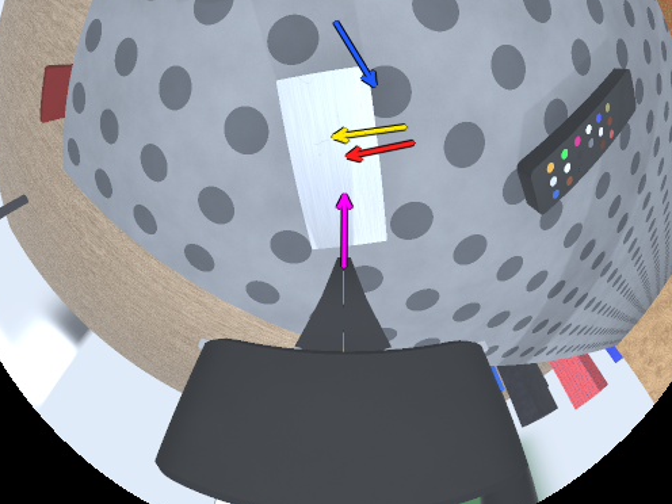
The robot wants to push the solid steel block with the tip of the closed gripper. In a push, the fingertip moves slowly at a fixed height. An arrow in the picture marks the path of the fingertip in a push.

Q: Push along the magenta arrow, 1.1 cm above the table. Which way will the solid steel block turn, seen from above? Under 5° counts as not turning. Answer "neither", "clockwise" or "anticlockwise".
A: neither
